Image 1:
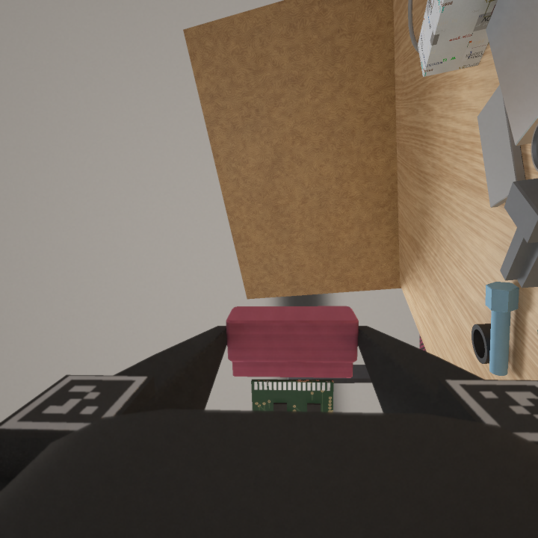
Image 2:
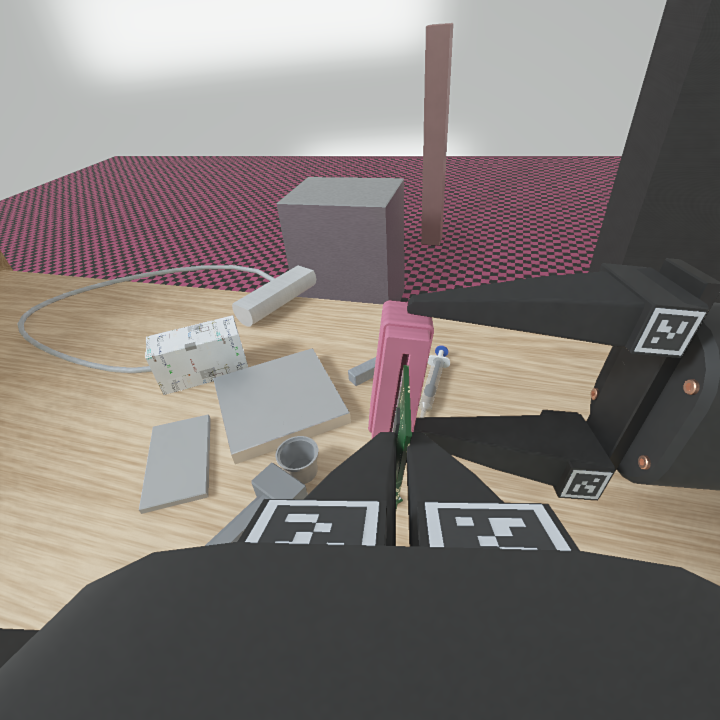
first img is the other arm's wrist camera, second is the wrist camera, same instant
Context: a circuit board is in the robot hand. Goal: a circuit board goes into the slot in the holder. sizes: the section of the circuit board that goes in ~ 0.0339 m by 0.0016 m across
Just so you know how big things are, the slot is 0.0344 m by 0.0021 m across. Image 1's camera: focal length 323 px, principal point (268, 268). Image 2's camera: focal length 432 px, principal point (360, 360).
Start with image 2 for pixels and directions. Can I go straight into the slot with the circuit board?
Yes. It's lined up and straight, so guide it straight in.

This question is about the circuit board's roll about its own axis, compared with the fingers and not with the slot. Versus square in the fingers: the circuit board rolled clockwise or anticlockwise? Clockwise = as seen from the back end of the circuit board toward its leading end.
Clockwise

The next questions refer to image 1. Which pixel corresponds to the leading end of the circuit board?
(292, 380)

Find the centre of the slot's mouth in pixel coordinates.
(291, 368)

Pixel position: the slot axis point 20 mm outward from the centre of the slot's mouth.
(292, 411)

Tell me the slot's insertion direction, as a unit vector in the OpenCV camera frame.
[-0.03, -0.98, -0.22]

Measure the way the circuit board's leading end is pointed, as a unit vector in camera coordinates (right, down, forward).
[-0.03, -0.98, -0.22]

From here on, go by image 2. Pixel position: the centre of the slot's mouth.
(398, 397)

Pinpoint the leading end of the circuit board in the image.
(398, 407)

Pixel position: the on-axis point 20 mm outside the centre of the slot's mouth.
(398, 437)

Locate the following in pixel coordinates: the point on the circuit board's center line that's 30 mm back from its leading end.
(399, 475)

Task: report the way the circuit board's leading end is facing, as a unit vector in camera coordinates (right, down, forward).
[0.07, -0.54, 0.84]

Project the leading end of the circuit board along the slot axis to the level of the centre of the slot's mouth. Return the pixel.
(398, 397)

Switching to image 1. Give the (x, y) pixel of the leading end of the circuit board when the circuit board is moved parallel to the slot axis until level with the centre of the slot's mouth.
(291, 368)
